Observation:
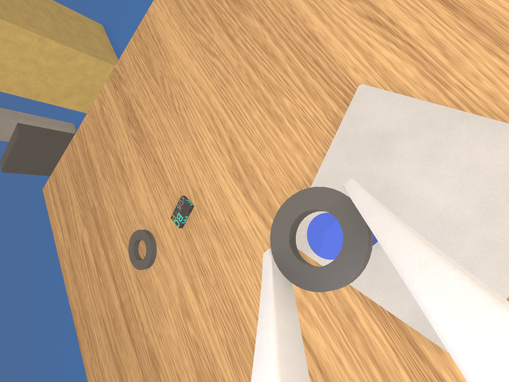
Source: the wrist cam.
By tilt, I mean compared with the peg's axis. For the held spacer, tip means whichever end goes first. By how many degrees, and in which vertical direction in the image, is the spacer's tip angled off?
8° down
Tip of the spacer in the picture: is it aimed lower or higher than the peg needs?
lower
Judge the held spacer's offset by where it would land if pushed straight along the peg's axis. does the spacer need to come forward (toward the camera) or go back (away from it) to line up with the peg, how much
back, 2.2 mm
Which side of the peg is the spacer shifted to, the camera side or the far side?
The camera side, 2.2 mm.
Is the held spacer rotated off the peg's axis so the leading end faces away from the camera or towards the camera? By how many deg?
3 degrees away
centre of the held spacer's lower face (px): (320, 238)
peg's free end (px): (328, 236)
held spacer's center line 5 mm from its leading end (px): (315, 237)
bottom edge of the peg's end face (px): (333, 259)
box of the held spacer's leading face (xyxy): [277, 189, 372, 291]
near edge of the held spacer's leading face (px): (371, 229)
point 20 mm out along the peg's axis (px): (308, 239)
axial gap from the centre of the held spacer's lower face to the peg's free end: 13.6 mm
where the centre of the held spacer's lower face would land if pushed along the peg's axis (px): (332, 236)
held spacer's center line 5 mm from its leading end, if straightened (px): (315, 239)
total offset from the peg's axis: 2.2 mm
